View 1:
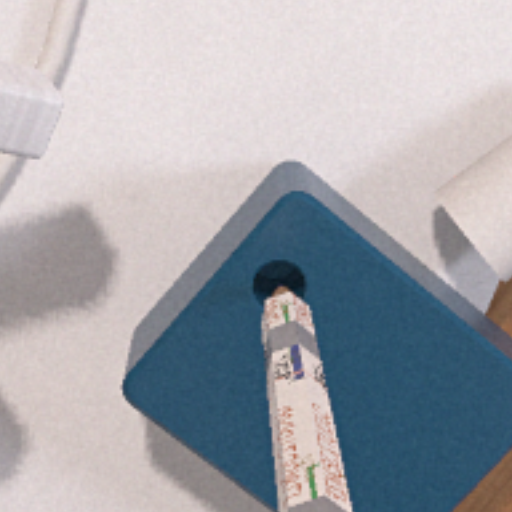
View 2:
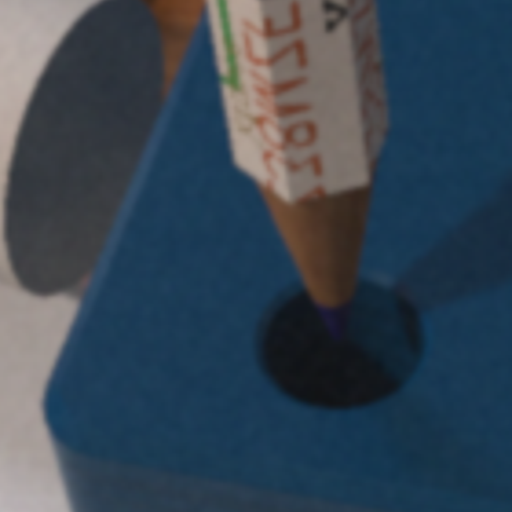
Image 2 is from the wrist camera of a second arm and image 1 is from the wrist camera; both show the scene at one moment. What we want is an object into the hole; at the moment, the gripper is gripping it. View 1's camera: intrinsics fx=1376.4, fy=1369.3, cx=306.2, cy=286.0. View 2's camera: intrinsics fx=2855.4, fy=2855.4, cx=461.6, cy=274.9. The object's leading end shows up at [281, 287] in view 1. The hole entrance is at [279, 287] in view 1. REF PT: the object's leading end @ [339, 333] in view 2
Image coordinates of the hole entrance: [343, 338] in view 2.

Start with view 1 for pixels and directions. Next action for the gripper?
It's lined up and straight, so slide it straight in.
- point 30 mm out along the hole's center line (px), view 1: [285, 338]
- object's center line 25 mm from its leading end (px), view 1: [287, 328]
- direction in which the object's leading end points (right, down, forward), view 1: [-0.06, -0.29, 0.96]
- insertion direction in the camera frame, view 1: [-0.06, -0.29, 0.96]
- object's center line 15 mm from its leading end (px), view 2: [316, 173]
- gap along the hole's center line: 0.2 mm
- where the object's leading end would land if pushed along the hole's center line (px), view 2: [339, 335]
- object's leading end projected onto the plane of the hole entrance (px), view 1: [281, 286]
